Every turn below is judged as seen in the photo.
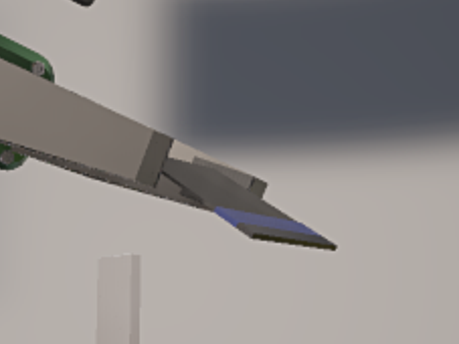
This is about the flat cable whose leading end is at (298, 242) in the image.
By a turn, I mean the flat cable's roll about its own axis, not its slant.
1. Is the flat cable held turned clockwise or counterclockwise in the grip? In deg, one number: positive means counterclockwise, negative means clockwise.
7
